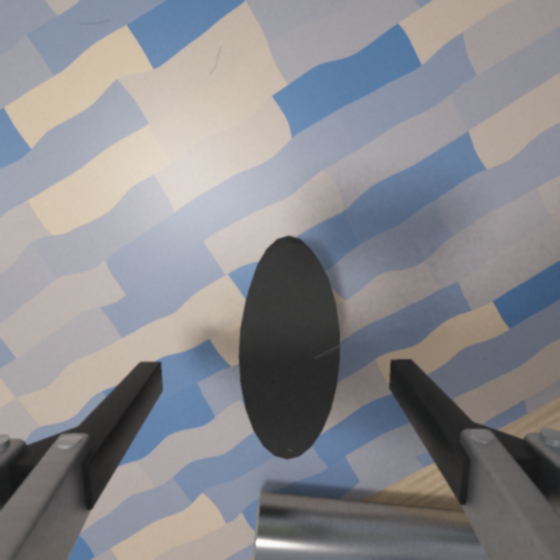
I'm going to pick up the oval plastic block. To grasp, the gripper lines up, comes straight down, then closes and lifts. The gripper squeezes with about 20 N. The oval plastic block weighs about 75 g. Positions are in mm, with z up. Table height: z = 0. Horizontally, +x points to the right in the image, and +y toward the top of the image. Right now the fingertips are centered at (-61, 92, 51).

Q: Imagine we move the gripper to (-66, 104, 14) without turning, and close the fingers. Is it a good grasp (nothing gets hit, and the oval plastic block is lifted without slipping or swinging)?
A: Yes.

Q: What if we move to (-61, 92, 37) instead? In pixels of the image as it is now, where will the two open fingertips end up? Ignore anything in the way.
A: (172, 361) and (379, 359)

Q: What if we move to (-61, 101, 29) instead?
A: (176, 331) and (374, 329)
